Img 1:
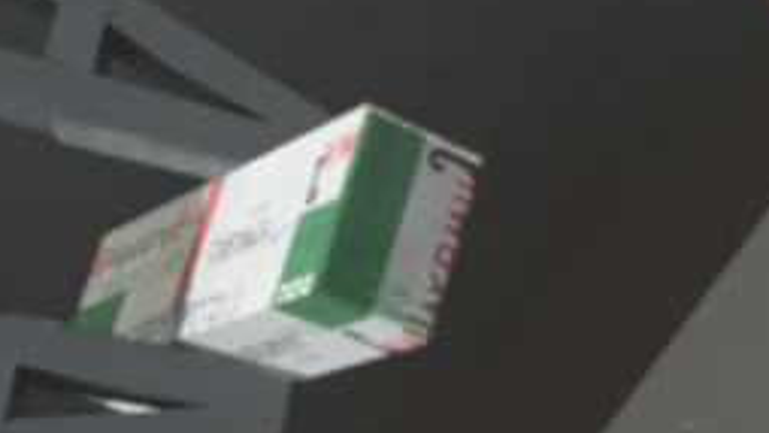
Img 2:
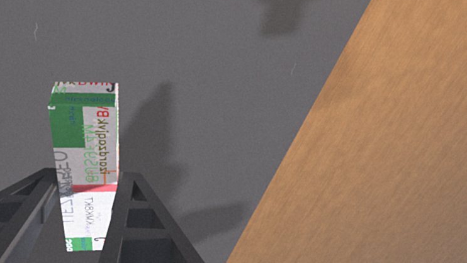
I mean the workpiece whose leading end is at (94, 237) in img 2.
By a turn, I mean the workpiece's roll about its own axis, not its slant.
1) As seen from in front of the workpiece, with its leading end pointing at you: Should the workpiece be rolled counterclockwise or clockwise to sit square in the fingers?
Counterclockwise
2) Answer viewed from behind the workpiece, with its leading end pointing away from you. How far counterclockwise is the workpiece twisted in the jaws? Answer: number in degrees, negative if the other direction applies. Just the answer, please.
5
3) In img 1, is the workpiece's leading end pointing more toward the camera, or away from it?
Toward
